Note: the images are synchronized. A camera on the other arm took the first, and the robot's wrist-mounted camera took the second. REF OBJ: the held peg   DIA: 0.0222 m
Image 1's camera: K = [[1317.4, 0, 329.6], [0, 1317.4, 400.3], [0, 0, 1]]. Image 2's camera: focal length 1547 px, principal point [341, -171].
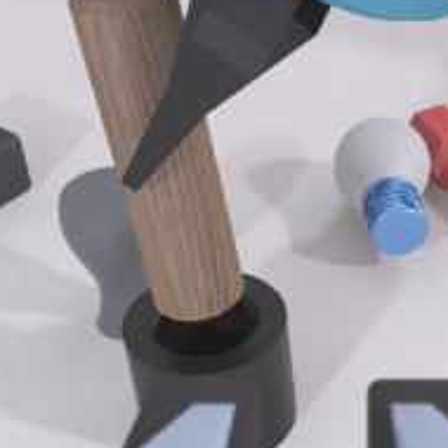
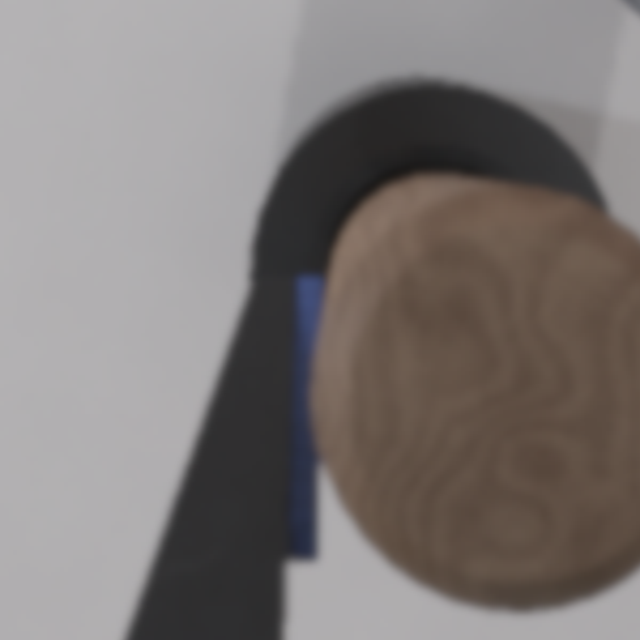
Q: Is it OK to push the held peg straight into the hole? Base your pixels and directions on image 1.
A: Not yet. Swing the held peg's back end 4.5° to the right, pivoting on its leading end. Then push it straight in.

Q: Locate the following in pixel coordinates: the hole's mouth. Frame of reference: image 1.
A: [204, 320]

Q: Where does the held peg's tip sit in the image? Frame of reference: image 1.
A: [200, 298]

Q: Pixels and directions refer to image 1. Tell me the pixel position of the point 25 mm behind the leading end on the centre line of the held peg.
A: [178, 212]

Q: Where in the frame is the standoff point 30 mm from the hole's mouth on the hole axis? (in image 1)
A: [188, 219]

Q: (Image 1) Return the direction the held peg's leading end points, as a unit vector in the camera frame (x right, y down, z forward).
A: [0.14, 0.74, 0.66]

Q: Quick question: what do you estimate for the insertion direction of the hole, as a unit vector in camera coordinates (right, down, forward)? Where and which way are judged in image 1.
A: [0.06, 0.73, 0.68]

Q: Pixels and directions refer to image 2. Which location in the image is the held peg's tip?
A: [436, 284]

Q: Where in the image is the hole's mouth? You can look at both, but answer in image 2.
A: [435, 272]

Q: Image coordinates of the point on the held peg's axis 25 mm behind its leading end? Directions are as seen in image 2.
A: [451, 305]

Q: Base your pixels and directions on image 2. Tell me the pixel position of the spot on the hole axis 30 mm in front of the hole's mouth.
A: [455, 324]

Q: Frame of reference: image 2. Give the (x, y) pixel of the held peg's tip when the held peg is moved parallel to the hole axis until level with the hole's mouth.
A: [432, 273]

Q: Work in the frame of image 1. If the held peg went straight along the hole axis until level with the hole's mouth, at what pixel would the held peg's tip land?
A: [204, 320]
